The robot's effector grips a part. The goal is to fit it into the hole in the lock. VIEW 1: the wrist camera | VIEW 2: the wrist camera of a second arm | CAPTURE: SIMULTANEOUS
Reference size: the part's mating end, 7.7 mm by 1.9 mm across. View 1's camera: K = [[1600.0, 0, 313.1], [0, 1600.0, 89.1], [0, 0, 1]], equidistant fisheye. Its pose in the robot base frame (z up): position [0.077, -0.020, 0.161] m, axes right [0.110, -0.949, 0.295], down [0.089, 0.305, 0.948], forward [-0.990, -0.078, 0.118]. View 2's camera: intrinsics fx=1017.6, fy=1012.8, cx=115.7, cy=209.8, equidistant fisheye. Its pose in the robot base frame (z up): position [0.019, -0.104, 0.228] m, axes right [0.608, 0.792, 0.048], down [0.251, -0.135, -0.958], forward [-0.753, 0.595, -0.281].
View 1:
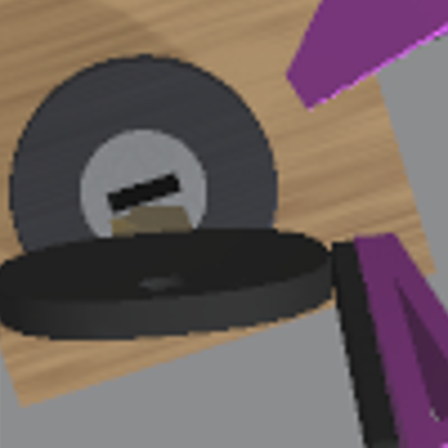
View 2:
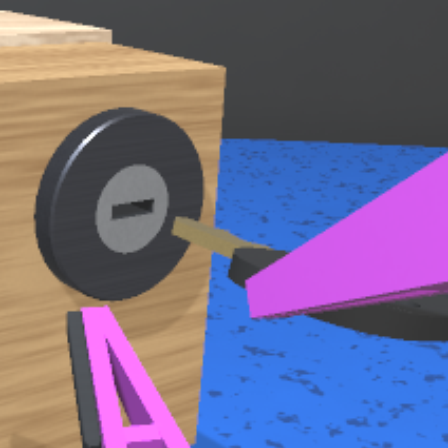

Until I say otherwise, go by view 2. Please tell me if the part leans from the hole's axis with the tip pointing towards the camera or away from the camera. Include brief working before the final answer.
If it were straight, the part would be seen about 45° from end-on
It's seen about 43° from end-on
Its tail end leans 45 - 43 = 2° towards the camera, so its tip points away from the camera
=> Away
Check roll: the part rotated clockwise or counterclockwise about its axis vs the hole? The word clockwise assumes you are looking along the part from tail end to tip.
Clockwise
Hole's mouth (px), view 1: (143, 193)
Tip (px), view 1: (146, 215)
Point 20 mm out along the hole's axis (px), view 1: (144, 225)
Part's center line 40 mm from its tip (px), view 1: (168, 300)
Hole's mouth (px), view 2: (132, 209)
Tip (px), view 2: (180, 223)
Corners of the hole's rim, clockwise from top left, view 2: (111, 205), (153, 198), (153, 212), (111, 220)
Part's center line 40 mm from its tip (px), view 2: (400, 313)
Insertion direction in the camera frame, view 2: [-0.61, -0.25, 0.75]
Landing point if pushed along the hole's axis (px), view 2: (132, 205)
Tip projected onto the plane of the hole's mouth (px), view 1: (145, 198)
